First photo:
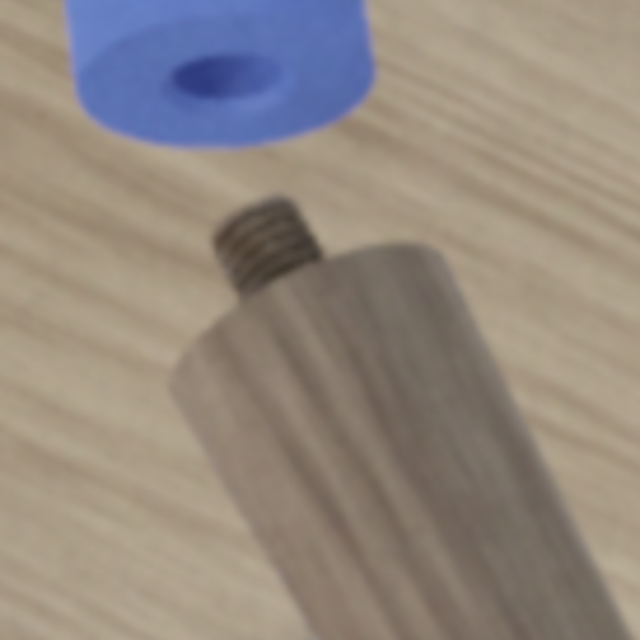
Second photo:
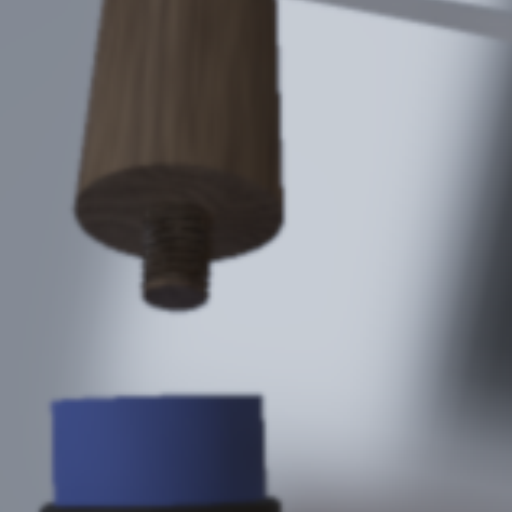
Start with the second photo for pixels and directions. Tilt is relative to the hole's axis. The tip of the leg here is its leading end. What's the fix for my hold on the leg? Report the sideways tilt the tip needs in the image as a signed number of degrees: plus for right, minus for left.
4°

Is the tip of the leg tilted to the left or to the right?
The tip is tilted to the left.

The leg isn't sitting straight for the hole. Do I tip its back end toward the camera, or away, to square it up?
Toward

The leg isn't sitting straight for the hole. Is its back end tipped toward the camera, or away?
Away

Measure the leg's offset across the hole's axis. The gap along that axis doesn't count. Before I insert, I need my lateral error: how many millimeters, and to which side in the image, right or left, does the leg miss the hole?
2.2 mm, right

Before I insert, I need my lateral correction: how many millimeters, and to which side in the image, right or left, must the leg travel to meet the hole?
2.2 mm, left

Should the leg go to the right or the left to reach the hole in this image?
The left
